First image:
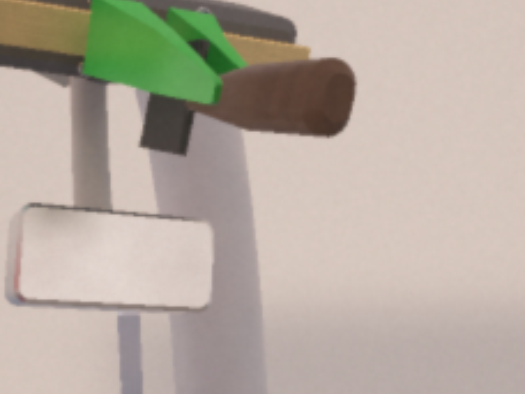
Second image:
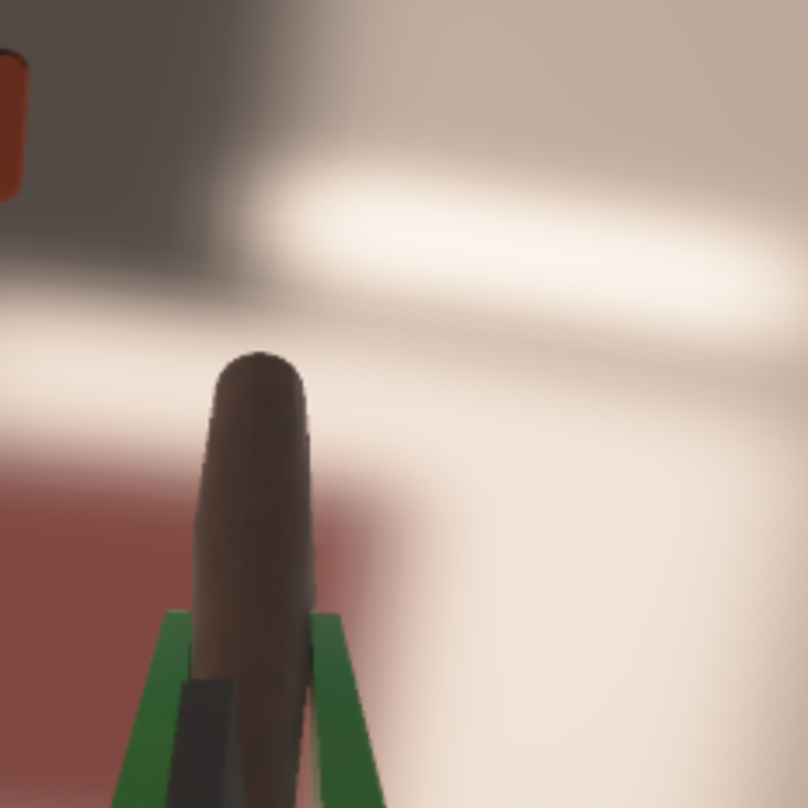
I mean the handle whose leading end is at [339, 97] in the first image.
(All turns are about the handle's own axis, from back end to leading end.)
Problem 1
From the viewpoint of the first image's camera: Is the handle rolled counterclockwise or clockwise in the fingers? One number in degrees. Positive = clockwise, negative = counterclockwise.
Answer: 6

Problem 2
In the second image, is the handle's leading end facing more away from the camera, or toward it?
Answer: away

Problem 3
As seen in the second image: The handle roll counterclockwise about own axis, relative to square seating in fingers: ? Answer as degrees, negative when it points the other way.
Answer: 6

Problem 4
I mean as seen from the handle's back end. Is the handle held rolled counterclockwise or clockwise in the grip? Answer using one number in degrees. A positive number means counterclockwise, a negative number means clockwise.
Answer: 6

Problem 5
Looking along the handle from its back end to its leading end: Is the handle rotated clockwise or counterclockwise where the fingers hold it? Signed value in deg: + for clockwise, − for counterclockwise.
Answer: -6
